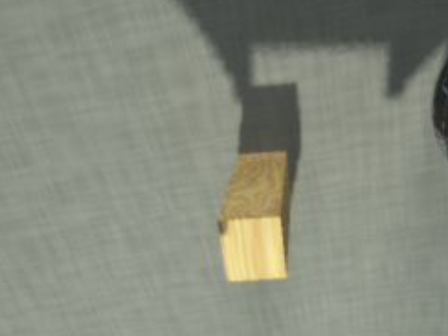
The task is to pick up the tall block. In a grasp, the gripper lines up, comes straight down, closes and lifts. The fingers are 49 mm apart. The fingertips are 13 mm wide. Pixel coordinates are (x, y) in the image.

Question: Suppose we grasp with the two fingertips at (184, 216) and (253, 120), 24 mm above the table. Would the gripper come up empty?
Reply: Yes
